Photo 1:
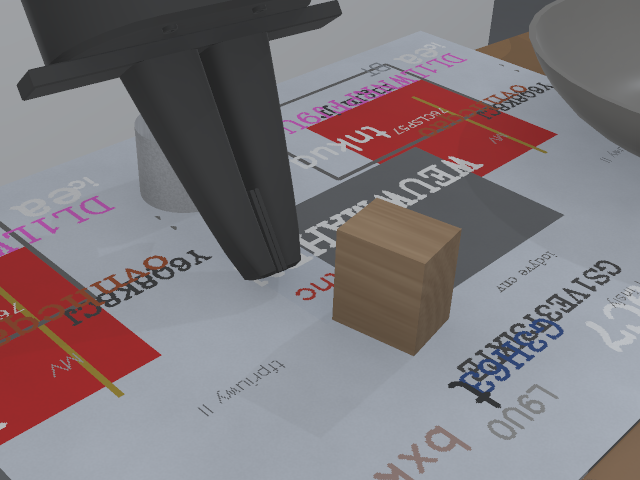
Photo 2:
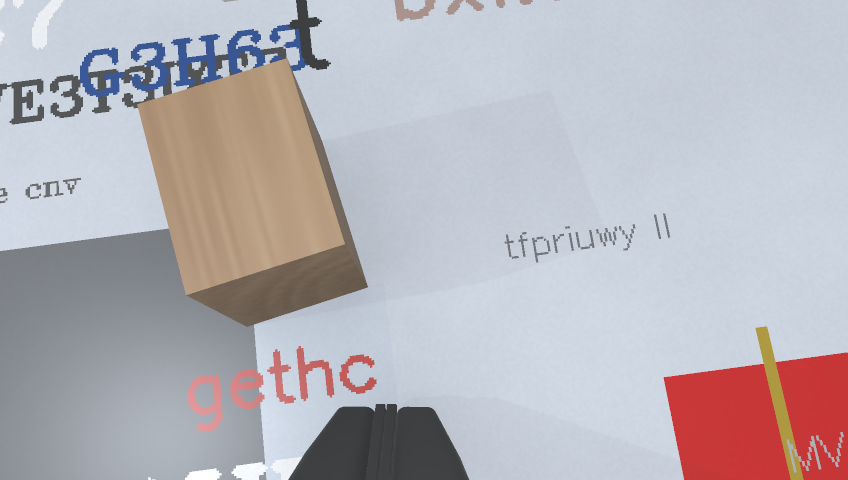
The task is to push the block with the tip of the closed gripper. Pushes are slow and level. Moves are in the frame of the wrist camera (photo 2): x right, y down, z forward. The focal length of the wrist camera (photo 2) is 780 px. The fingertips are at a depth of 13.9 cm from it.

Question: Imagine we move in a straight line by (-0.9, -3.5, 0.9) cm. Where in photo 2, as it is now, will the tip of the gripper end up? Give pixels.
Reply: (344, 238)

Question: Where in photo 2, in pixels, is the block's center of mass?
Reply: (265, 205)

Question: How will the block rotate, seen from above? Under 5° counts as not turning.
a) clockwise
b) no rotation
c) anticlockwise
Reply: c

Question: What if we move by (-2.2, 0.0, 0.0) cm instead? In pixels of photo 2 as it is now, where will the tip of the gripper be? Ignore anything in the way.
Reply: (265, 436)
